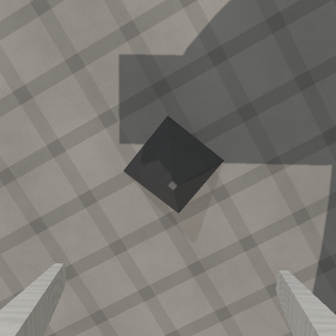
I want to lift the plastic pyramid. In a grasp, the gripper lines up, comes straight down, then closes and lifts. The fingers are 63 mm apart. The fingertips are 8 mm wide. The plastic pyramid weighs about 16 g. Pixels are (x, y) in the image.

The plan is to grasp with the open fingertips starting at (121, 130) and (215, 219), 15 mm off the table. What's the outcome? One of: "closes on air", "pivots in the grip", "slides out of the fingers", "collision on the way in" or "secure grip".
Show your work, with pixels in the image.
Way in: clear.
The fingers overlap it by 20 mm from their tips.
Width at the pads: 22 mm
Once gripped, the pads press on it about 25° from head-on.
Weight: about 16 g
Center of mass: (173, 170), 2 mm horizontally from the middle of where it's gripped
The pads can hold that.
Answer: secure grip
